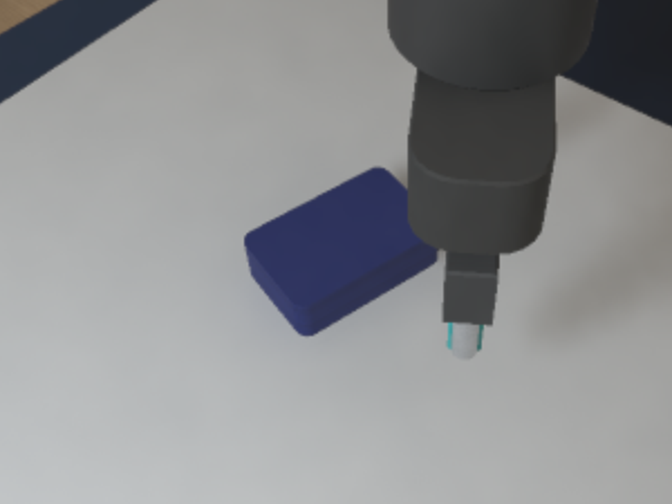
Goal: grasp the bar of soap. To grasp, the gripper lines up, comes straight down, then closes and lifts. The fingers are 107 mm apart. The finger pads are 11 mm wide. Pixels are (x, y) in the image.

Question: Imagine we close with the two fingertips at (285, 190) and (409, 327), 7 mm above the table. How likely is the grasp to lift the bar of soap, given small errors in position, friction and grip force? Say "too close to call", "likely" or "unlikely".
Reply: likely
